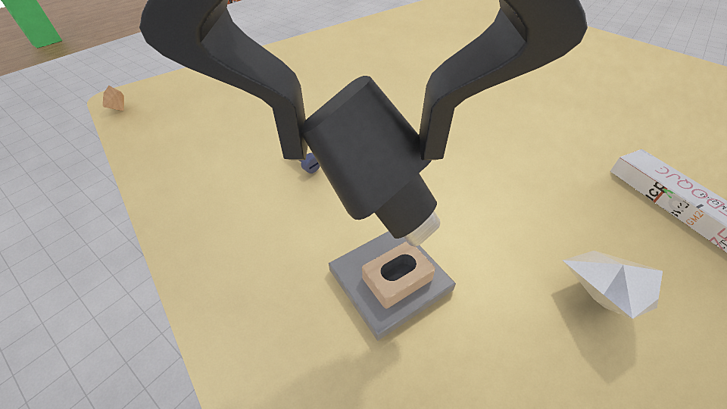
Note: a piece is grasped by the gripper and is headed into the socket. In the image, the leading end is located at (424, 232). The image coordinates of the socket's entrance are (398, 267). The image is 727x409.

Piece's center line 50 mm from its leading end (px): (347, 122)
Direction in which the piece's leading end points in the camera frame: [0.53, 0.66, 0.53]
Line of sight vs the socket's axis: 33 degrees
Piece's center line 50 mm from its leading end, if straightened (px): (447, 108)
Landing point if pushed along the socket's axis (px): (417, 270)
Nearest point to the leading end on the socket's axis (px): (402, 229)
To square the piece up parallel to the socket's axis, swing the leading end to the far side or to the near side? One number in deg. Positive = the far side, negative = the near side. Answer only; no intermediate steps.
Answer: 1
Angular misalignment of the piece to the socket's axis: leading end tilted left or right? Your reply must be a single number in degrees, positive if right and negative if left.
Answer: 32
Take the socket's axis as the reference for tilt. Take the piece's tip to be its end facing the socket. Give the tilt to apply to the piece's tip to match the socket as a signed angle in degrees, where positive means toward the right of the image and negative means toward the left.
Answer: -32°
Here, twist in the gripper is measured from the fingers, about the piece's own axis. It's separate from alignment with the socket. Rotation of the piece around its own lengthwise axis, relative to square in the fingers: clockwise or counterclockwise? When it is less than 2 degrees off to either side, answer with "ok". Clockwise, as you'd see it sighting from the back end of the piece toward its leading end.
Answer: Counterclockwise
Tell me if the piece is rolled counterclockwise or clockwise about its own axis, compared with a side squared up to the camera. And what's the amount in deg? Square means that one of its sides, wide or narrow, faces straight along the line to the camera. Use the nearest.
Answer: Counterclockwise, 12 degrees
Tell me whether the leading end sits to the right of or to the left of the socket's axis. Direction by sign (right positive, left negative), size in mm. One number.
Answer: 8
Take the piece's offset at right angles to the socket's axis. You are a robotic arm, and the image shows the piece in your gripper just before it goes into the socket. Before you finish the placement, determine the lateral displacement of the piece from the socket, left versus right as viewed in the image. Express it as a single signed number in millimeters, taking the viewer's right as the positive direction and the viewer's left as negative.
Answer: +8 mm
